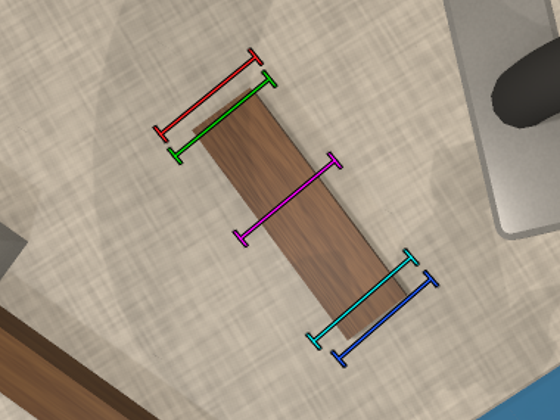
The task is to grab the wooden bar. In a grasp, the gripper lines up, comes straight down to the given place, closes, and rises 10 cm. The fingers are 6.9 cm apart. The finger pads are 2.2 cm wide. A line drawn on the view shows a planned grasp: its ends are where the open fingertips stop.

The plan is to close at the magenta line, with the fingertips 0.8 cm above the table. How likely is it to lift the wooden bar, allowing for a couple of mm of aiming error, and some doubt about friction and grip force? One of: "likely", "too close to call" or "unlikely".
likely
